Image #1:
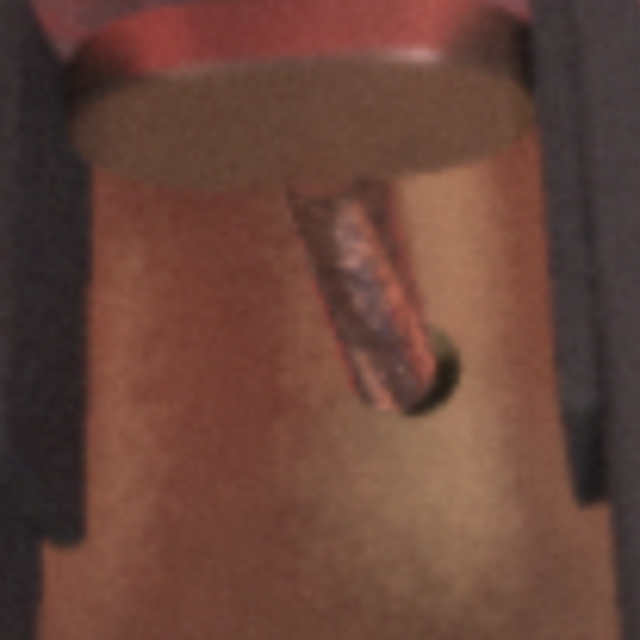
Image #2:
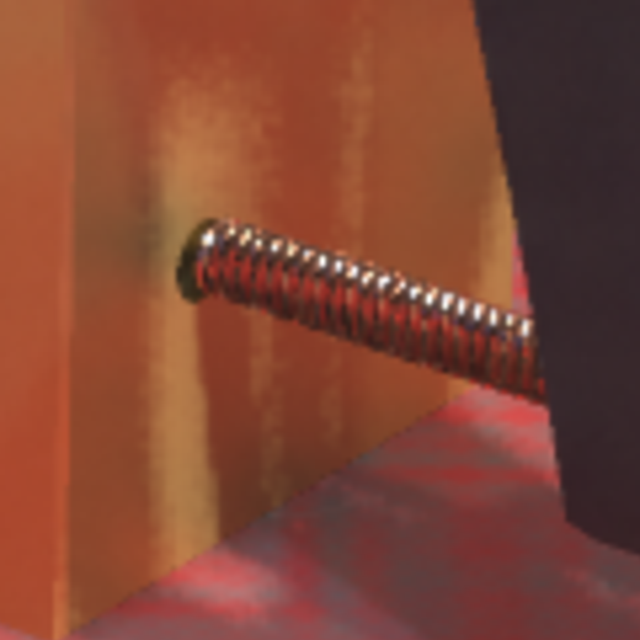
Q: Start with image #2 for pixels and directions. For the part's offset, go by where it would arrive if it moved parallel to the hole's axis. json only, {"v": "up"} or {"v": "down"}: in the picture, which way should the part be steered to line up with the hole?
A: {"v": "down"}

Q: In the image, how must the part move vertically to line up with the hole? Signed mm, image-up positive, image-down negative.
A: -1 mm

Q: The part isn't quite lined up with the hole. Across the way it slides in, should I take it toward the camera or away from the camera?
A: toward

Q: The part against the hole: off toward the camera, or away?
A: away

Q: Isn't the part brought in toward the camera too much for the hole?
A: No
